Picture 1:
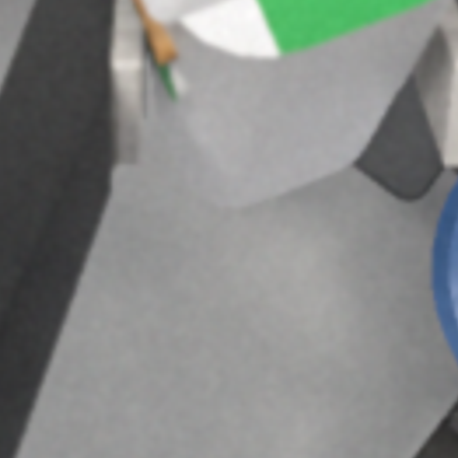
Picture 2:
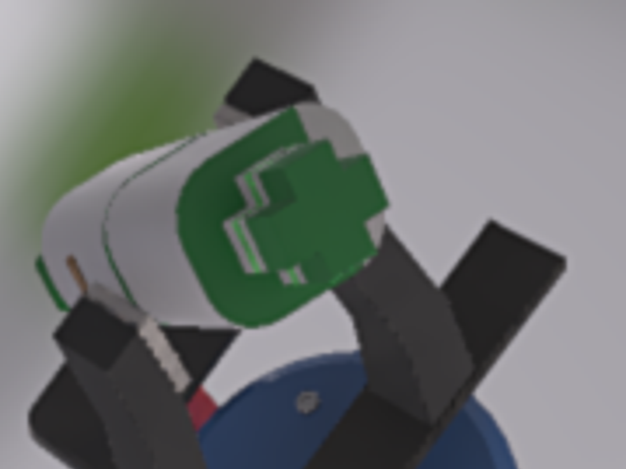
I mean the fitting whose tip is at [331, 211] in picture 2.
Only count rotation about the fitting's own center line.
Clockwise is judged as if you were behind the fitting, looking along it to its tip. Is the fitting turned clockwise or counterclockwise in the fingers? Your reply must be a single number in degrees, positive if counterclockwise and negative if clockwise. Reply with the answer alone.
22
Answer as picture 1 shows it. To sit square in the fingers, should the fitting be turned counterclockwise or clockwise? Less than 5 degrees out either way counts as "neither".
Clockwise
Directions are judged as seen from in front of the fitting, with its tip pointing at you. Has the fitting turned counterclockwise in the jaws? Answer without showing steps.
No
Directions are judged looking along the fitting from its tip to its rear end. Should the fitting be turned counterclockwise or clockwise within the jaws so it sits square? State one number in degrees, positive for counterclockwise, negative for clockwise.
22
